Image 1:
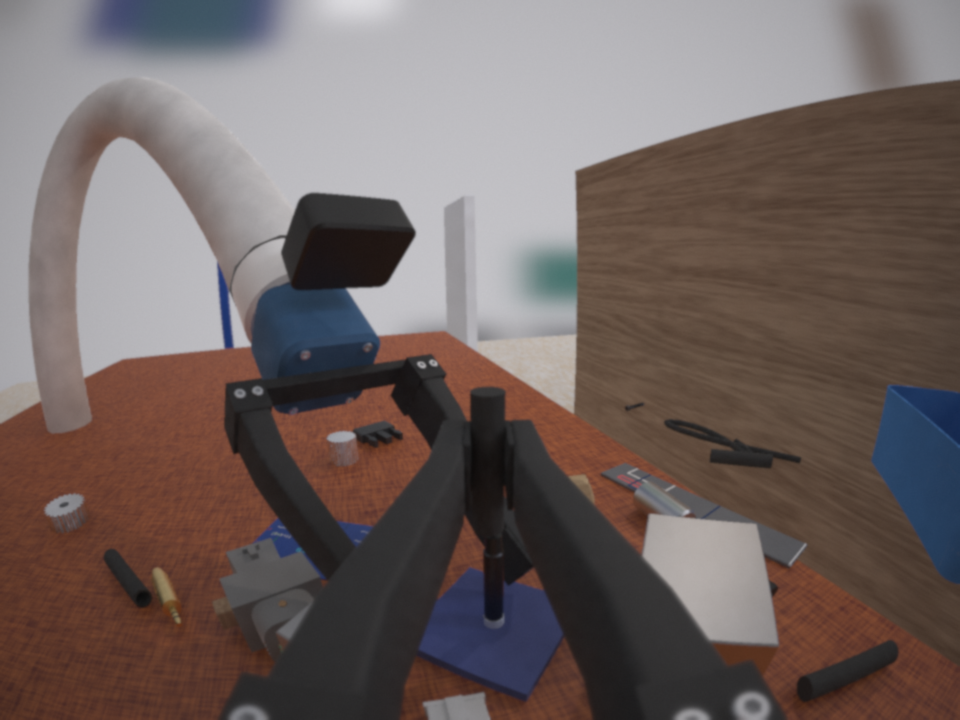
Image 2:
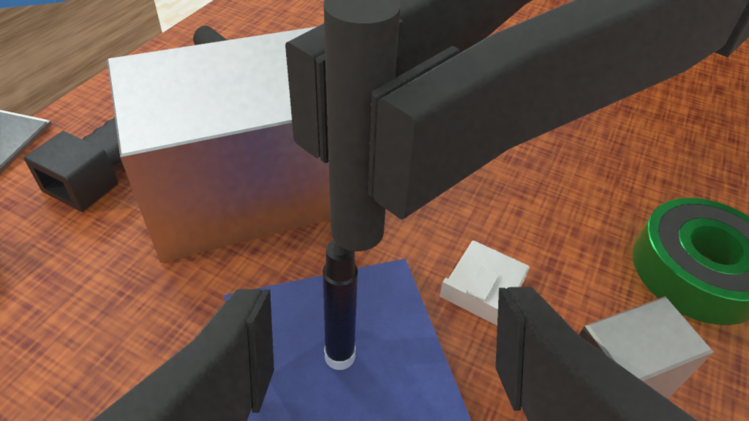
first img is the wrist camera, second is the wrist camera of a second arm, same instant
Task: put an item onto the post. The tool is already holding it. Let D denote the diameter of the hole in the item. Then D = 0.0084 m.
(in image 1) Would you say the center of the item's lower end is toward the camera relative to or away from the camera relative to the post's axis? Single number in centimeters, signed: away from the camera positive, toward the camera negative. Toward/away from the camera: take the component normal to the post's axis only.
-0.3
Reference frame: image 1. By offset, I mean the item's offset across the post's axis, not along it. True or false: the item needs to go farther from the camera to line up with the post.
True
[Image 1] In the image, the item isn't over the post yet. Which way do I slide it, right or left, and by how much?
Right, 2 mm
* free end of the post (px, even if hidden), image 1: [493, 523]
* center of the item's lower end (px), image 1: [488, 528]
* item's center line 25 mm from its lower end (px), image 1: [487, 467]
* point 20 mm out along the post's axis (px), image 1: [492, 476]
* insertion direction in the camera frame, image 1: [0.02, 0.98, 0.22]
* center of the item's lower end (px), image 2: [357, 231]
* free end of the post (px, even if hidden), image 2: [340, 234]
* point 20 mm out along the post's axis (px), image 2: [340, 166]
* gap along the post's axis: 0.0 cm
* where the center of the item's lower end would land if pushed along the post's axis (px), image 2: [357, 232]
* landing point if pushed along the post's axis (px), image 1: [488, 528]
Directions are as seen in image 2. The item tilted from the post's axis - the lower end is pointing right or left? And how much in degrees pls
1 degree right
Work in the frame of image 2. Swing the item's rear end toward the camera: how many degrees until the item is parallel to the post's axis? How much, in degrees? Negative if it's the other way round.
0
